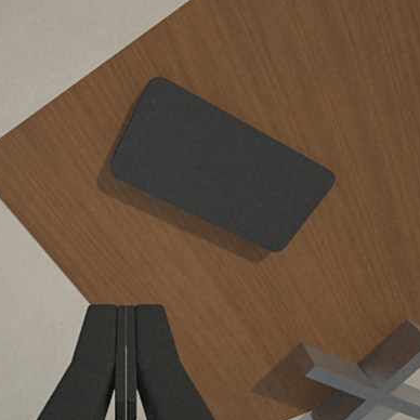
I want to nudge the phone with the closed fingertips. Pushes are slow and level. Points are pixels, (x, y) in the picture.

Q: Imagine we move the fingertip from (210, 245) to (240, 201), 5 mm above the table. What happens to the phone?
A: It slides, and turns counterclockwise by about 20° (seen from above).
